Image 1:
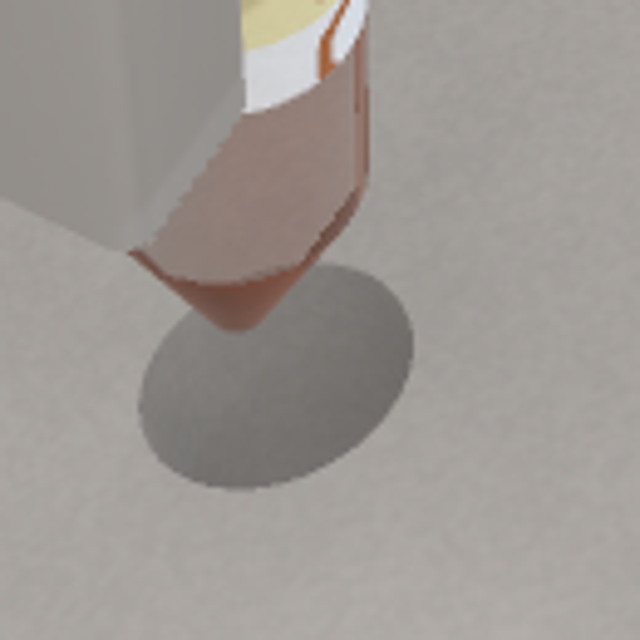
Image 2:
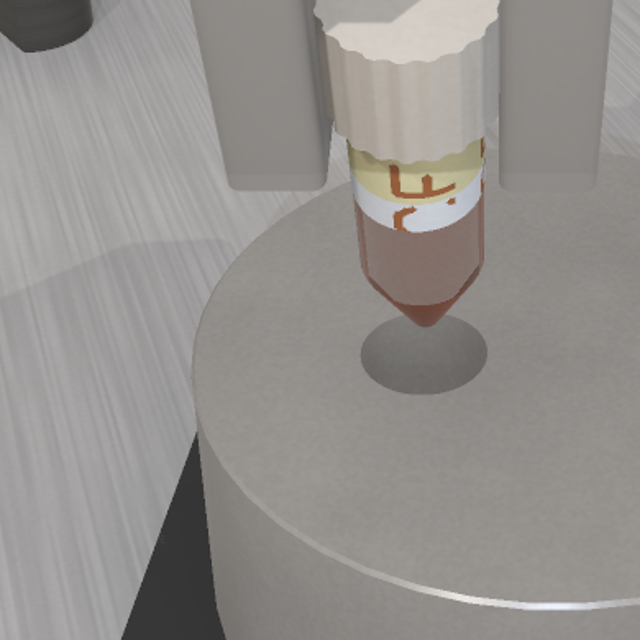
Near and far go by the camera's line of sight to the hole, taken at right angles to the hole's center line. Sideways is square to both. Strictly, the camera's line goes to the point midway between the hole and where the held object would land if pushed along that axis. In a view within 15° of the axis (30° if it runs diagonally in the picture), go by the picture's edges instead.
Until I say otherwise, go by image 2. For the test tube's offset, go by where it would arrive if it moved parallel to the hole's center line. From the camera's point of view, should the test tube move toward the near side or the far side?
Toward the near side.
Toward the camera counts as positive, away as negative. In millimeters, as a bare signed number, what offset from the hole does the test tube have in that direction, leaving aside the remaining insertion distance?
-0.8
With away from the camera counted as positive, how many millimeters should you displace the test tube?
-0.8 mm
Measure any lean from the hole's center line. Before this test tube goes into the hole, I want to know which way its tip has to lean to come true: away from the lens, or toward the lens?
Toward the lens
